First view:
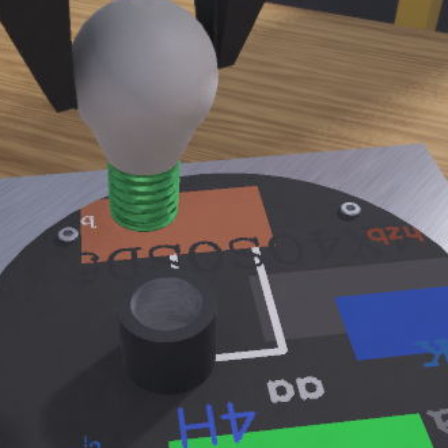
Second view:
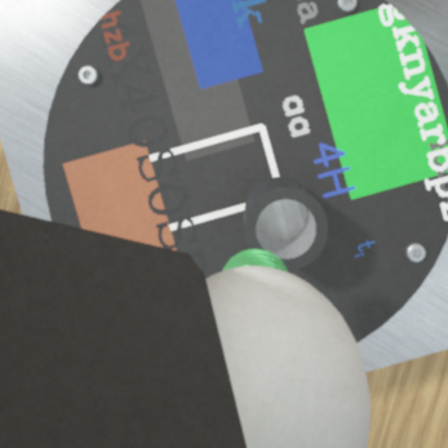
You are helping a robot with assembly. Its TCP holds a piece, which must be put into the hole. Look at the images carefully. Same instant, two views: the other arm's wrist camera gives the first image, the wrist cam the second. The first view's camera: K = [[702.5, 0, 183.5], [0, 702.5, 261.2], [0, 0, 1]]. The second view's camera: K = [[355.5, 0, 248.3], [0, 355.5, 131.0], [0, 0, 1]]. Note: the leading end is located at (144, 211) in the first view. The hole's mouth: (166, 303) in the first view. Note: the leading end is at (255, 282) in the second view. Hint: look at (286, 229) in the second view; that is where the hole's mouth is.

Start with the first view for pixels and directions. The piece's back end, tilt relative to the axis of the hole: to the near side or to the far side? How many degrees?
1° to the far side
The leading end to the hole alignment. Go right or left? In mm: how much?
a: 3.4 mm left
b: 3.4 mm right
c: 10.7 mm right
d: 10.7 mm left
b
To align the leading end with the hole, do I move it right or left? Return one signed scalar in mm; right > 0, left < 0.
3.4
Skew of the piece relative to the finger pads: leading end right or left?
Left
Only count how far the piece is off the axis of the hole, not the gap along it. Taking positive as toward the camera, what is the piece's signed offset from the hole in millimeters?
-9.2 mm
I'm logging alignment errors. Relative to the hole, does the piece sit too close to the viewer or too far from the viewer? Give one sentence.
It sits too far from the viewer.
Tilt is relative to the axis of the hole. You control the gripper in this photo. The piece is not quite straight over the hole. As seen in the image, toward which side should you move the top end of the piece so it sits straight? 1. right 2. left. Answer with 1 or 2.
2
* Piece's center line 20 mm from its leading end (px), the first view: (143, 125)
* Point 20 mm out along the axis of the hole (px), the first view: (163, 231)
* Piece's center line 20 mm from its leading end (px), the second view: (254, 337)
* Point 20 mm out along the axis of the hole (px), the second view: (297, 259)
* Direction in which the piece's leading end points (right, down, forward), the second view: [0.02, 0.03, 1.00]
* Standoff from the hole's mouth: 17.5 mm
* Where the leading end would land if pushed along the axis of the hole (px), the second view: (253, 251)
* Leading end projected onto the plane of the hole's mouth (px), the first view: (148, 272)
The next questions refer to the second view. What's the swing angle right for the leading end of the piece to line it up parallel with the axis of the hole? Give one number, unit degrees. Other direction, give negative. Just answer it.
-1
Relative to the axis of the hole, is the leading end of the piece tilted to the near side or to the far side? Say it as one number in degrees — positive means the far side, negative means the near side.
3
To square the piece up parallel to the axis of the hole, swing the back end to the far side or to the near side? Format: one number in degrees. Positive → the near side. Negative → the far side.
-3
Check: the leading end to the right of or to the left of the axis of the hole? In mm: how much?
9.1 mm left
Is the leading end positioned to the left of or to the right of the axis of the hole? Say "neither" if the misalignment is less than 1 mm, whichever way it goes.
Left
